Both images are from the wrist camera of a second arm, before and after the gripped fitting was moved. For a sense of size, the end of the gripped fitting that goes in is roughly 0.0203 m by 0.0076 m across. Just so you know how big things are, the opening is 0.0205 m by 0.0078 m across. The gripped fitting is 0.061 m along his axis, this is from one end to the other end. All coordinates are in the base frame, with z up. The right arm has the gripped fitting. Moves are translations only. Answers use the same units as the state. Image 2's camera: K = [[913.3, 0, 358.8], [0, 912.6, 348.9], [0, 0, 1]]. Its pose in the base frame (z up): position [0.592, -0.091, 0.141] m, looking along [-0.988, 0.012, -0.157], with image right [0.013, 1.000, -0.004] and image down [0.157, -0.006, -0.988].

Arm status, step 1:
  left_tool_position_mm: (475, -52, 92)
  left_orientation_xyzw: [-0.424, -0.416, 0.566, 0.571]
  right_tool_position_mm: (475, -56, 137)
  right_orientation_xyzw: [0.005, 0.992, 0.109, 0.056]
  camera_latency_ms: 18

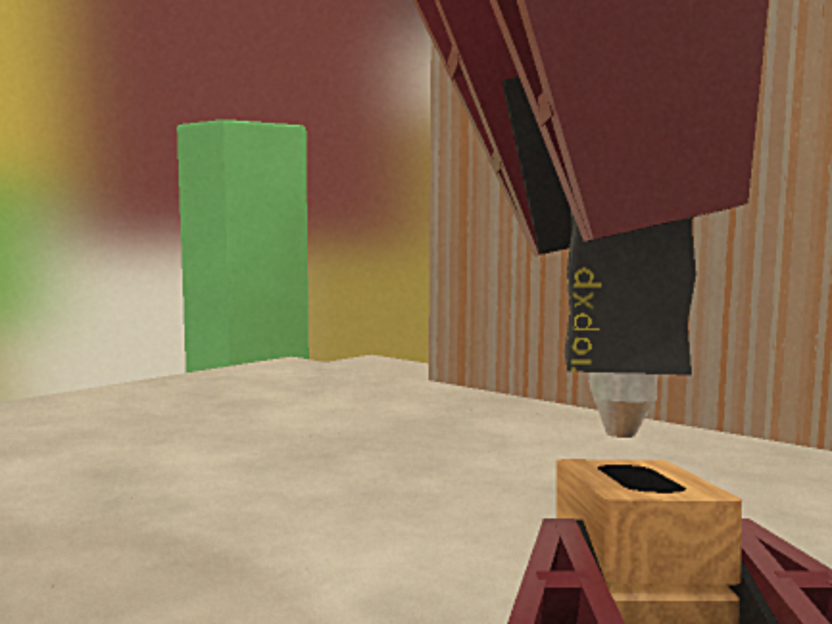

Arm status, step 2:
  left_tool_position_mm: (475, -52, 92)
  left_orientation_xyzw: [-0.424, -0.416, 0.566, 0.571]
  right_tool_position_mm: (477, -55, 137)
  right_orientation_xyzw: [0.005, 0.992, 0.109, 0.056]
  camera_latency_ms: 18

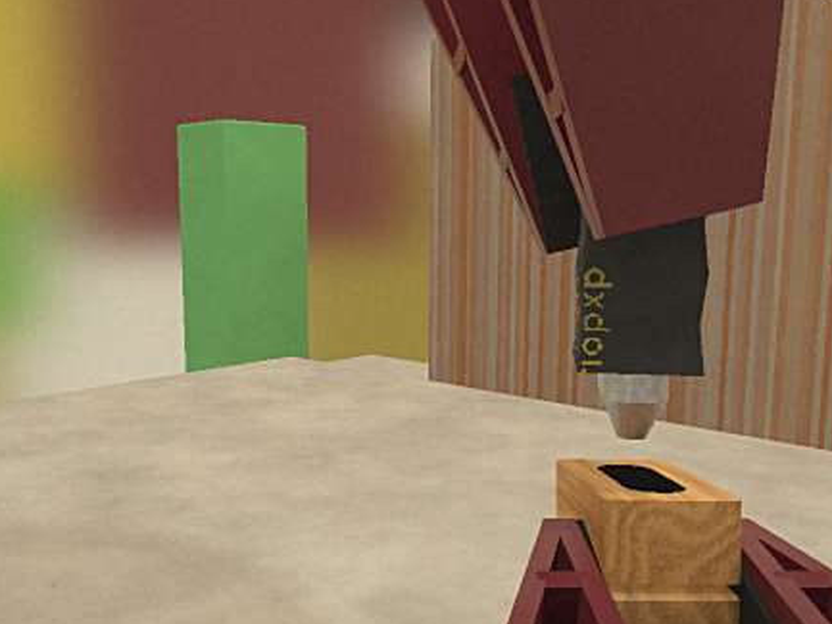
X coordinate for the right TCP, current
477 mm

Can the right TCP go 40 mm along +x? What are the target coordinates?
(517, -55, 137)
